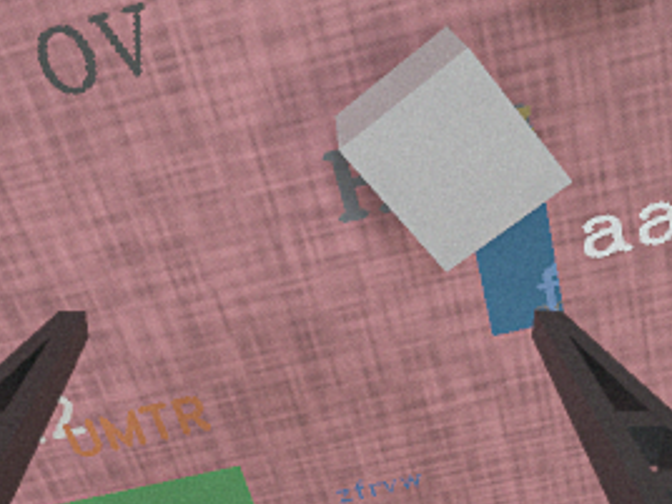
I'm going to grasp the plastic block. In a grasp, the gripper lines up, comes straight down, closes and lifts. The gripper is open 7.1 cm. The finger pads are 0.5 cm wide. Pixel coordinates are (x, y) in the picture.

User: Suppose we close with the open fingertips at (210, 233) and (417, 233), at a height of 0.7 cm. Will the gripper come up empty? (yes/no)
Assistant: yes
